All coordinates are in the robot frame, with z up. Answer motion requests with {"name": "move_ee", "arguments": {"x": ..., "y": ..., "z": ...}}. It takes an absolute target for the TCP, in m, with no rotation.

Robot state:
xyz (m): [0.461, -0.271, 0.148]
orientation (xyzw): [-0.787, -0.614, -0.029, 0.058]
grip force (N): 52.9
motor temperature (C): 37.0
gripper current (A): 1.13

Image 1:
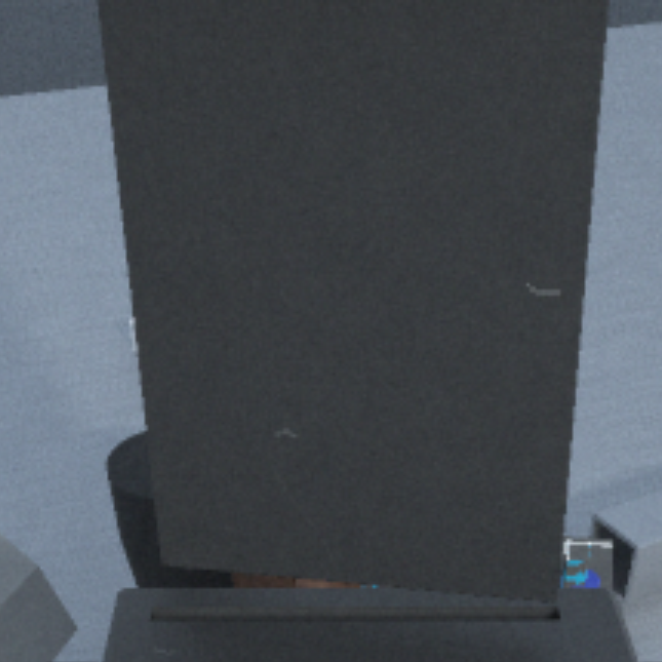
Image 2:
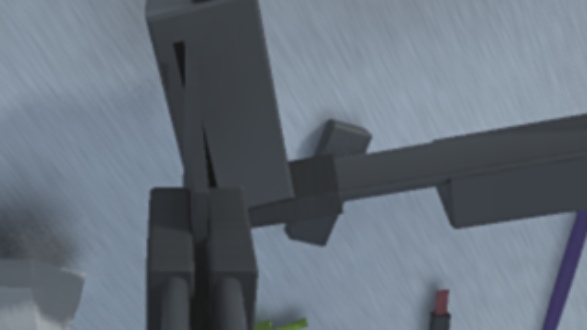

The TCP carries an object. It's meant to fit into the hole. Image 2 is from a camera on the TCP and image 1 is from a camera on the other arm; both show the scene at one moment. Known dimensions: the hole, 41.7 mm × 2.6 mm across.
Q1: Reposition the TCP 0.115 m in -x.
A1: {"name": "move_ee", "arguments": {"x": 0.346, "y": -0.271, "z": 0.148}}
